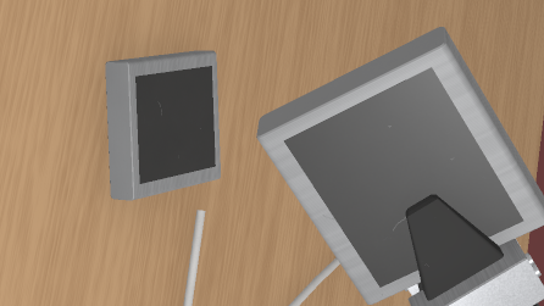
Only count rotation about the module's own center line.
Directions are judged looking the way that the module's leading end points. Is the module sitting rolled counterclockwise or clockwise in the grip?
counterclockwise
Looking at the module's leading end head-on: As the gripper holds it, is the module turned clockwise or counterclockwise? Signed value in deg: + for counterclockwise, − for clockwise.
-11
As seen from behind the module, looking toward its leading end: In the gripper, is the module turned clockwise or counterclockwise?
counterclockwise
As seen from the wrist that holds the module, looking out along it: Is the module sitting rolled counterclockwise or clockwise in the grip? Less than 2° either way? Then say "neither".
counterclockwise
